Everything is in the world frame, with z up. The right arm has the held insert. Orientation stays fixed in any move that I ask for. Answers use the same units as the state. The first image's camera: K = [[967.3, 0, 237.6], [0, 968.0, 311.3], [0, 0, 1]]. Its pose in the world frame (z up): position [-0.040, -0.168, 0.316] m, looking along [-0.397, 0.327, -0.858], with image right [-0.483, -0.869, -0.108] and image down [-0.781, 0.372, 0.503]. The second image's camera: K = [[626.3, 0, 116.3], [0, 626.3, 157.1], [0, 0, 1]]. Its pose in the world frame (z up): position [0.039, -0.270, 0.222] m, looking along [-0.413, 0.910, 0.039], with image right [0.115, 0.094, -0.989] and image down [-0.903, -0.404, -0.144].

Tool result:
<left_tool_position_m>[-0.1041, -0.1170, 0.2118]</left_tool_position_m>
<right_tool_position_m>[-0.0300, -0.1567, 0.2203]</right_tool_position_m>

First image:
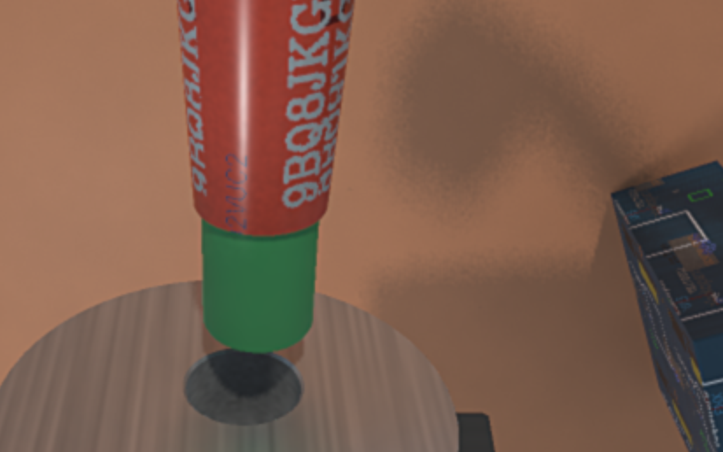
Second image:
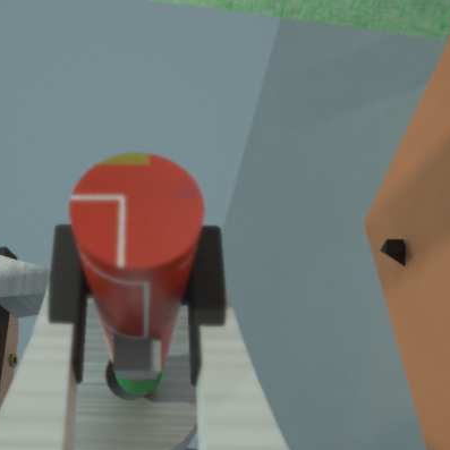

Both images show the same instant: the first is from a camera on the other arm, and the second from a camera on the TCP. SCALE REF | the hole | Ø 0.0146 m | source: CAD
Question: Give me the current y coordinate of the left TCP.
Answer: -0.1170 m
